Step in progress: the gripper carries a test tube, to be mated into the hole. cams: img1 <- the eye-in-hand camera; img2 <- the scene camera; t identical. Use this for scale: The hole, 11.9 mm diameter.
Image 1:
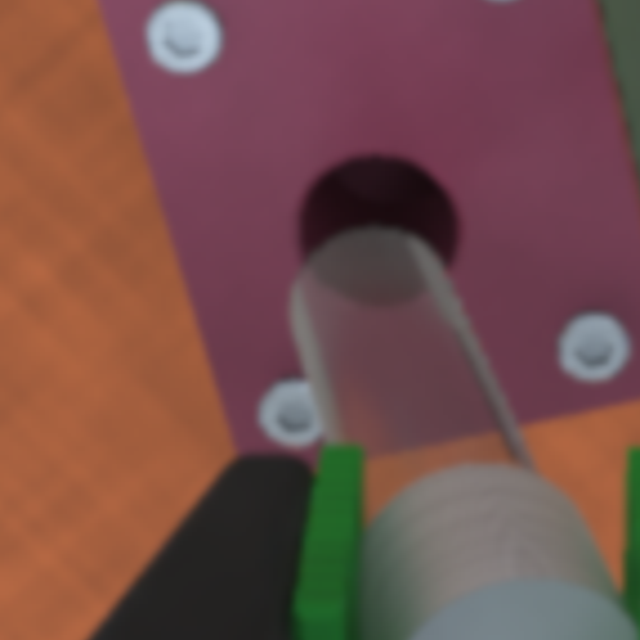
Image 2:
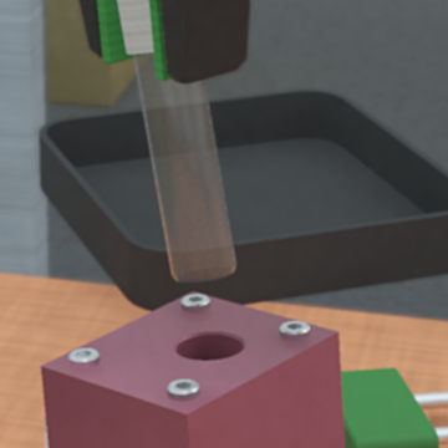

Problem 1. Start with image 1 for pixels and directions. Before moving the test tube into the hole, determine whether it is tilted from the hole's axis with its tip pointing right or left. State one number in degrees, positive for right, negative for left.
-11
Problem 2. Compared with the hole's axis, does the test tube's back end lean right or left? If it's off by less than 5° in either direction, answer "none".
Right
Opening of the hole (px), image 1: [378, 233]
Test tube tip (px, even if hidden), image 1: [369, 300]
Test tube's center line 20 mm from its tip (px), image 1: [414, 419]
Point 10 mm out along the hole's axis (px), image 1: [372, 281]
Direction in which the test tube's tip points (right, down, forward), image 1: [-0.22, -0.38, 0.90]
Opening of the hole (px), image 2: [209, 345]
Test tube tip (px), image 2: [205, 274]
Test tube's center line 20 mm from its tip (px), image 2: [185, 163]
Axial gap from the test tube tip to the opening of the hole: 13.4 mm
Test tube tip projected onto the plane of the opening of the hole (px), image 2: [210, 345]
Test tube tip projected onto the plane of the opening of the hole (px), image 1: [378, 234]
